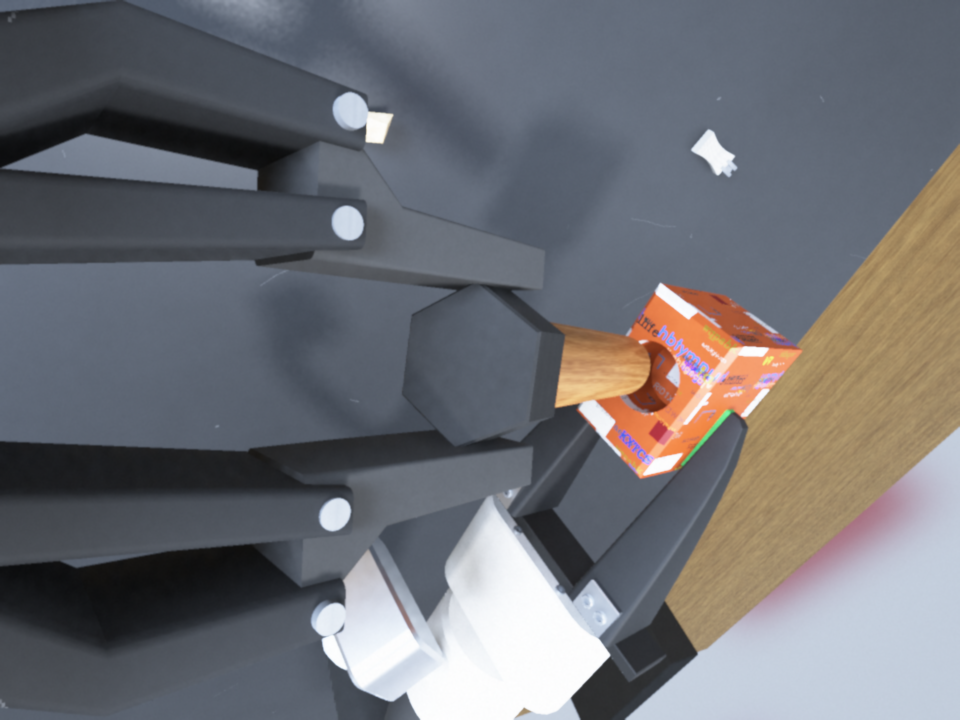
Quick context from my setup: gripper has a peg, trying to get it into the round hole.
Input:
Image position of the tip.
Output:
(619, 364)
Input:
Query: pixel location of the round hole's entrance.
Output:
(645, 376)
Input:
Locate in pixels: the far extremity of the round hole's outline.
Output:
(614, 376)
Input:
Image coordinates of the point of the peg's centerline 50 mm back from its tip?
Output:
(572, 365)
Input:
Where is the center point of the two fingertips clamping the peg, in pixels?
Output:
(497, 363)
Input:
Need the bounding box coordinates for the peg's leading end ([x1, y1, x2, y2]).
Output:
[590, 335, 650, 394]
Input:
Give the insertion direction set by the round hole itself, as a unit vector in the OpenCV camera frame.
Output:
[0.74, 0.01, 0.67]
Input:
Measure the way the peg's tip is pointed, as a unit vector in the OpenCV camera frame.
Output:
[0.48, 0.01, 0.88]
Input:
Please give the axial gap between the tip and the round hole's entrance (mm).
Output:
11.7 mm
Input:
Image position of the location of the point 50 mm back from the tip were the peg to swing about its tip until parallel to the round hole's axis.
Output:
(521, 364)
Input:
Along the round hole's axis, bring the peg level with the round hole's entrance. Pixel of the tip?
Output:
(638, 365)
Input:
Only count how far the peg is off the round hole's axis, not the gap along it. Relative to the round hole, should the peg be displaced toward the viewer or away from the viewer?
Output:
Toward the viewer
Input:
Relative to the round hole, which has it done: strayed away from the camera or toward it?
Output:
away
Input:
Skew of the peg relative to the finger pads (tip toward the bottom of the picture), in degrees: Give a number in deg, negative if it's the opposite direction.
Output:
1
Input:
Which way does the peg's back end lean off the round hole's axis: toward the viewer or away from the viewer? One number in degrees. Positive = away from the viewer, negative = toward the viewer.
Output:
-20
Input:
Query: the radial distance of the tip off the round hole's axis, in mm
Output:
5.3 mm
